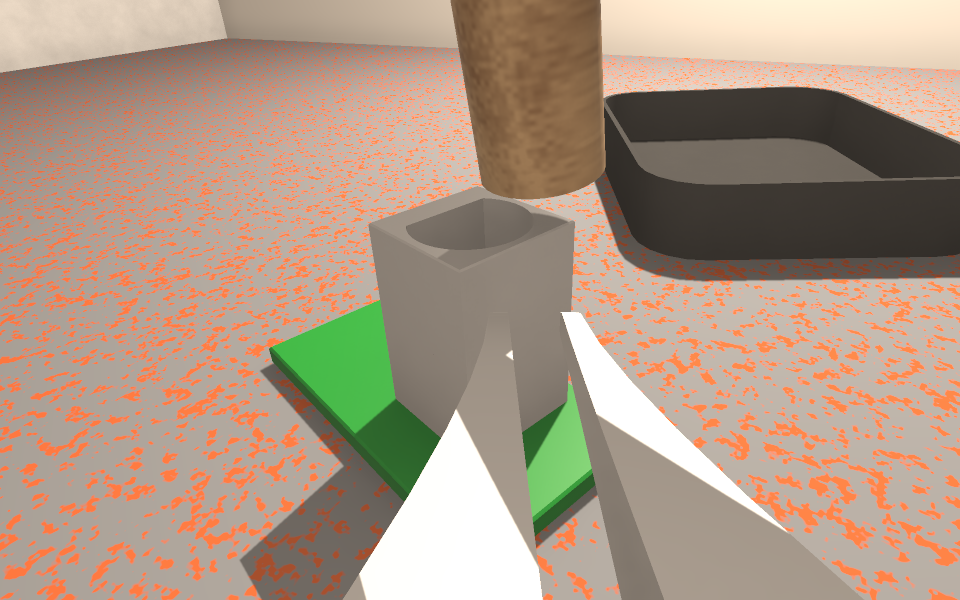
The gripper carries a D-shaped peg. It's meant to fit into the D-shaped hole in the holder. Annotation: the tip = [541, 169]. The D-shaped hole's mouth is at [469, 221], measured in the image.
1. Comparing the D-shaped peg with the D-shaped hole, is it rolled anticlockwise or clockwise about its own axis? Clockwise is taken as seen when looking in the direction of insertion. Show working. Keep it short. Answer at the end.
Across its tip, its midline runs from [504, 161] to [582, 178]
Matched to the D-shaped hole, that would run from [508, 159] to [579, 180]
So it's rolled about 6° anticlockwise
Answer: Anticlockwise
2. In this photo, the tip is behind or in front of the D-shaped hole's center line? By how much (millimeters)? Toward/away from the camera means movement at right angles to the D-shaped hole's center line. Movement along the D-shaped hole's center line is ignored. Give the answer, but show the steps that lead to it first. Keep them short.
Tip at [541, 169], D-shaped hole at [469, 221]
Gap along the axis ≈ 11.6 mm
Pushed straight in, it lands at [541, 218]
Its miss has a component of 1.2 px away from the viewer
Scale that way ≈ 1.73 px/mm
Offset = 1.2 / 1.73 = 0.7 mm
Answer: 0.7 mm behind
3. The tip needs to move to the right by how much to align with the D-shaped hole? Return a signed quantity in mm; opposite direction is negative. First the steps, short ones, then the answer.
Tip at [541, 169], D-shaped hole at [469, 221]
Gap along the axis ≈ 11.6 mm
Pushed straight in, it lands at [541, 218]
Its miss has a component of 71.3 px to the right
Scale that way ≈ 4.34 px/mm
Offset = 71.3 / 4.34 = 16.4 mm
Answer: -16.4
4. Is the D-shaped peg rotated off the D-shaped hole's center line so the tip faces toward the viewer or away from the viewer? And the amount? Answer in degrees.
6° away
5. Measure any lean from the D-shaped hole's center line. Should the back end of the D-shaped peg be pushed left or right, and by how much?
Right, 6°
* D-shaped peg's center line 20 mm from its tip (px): [532, 77]
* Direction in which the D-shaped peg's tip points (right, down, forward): [0.16, 0.80, 0.58]
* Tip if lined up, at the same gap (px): [467, 173]
